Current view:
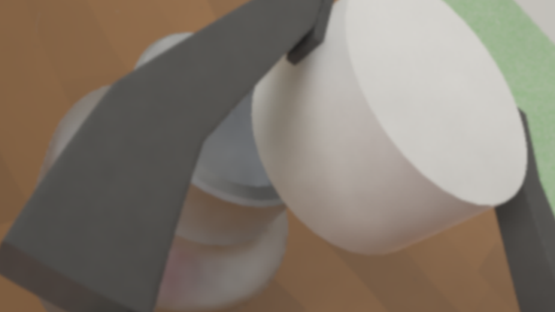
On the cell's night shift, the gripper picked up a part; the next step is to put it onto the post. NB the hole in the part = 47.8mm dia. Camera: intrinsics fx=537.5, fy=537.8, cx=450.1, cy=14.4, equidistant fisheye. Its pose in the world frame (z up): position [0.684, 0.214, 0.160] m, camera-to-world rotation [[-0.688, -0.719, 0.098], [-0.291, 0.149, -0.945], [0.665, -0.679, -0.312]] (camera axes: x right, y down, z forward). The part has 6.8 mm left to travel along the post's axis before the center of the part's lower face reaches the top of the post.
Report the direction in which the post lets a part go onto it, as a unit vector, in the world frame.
[0.00, 0.00, -1.00]
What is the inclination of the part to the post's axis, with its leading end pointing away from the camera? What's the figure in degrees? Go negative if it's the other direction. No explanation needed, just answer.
7
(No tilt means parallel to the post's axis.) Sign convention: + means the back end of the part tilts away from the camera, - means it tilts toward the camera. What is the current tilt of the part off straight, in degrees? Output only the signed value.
-7
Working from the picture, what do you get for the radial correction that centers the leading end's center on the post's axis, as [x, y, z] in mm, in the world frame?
[22.1, 14.8, 0.0]
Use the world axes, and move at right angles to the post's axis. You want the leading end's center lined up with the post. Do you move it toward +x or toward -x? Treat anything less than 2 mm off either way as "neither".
+x
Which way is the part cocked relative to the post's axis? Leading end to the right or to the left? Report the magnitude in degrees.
8° left
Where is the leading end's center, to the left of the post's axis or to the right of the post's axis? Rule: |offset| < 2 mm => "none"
Right
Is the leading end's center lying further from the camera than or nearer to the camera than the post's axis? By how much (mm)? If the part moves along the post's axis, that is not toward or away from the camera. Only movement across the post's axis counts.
10.6 mm further
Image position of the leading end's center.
(349, 145)
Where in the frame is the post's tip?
(233, 110)
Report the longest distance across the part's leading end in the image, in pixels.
229
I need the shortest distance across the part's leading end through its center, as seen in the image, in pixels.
149
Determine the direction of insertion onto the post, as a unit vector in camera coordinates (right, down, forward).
[-0.66, 0.68, 0.31]
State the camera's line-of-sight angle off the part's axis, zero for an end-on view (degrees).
49
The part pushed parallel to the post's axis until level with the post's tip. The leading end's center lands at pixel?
(332, 161)
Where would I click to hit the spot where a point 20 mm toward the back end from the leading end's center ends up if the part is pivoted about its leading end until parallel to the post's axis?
(404, 91)
